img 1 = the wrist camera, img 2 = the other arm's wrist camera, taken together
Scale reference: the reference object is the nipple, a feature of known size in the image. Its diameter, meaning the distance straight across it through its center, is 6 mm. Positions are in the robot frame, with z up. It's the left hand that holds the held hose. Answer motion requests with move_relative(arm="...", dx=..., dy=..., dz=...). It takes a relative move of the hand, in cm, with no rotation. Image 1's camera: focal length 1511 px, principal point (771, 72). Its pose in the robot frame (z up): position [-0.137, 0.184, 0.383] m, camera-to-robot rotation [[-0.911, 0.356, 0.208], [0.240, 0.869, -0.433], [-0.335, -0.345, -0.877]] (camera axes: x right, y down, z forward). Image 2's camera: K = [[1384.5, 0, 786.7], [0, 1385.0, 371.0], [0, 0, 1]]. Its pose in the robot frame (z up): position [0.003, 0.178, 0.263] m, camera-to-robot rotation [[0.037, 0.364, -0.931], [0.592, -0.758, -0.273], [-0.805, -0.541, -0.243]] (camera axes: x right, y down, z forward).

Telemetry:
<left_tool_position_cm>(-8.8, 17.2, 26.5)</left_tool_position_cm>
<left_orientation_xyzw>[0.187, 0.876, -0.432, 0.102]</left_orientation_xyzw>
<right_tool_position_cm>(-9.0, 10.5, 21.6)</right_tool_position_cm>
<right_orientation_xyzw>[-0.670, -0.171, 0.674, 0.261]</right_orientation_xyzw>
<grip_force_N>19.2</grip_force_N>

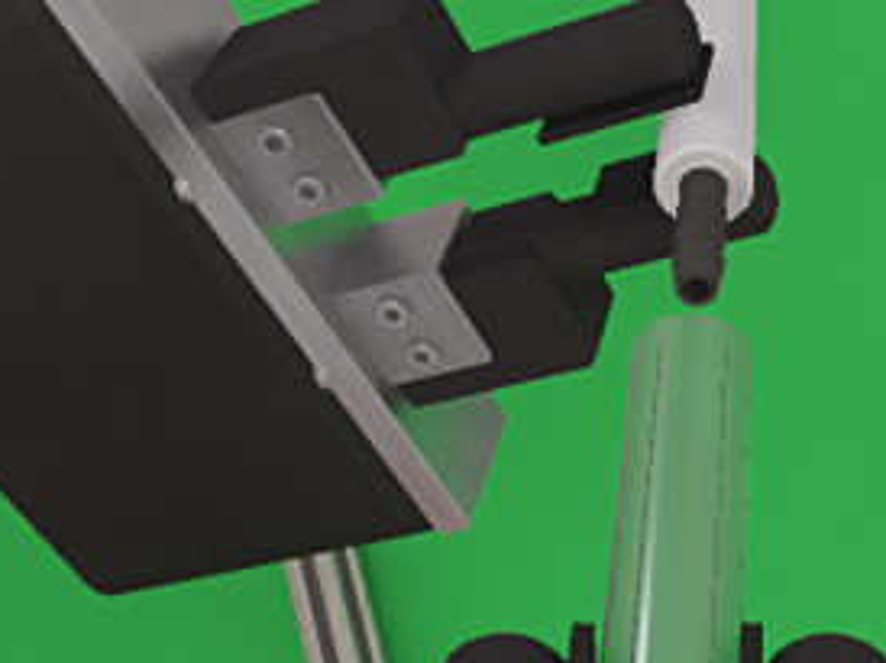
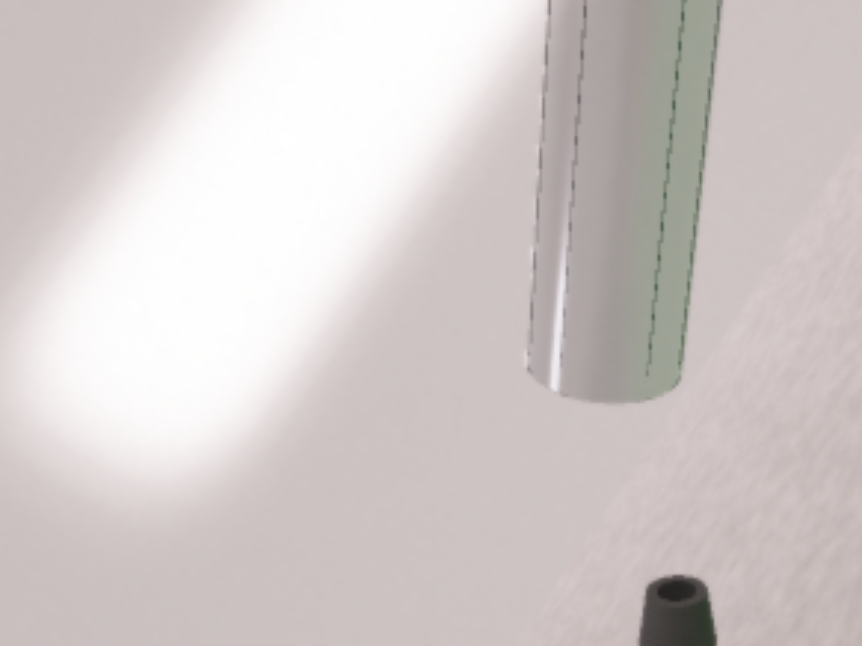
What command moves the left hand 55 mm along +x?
move_relative(arm="left", dx=5.5, dy=0.0, dz=0.0)
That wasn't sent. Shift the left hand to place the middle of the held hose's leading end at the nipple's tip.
move_relative(arm="left", dx=0.3, dy=-1.1, dz=-1.4)
